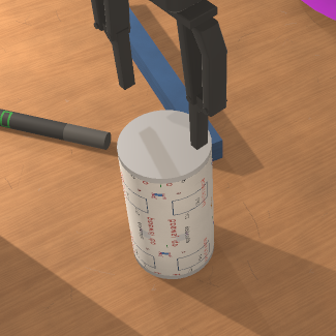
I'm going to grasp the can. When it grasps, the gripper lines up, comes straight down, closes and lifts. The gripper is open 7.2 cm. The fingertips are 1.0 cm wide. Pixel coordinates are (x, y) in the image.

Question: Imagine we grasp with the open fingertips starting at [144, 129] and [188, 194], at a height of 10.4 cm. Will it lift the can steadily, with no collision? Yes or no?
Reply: Yes
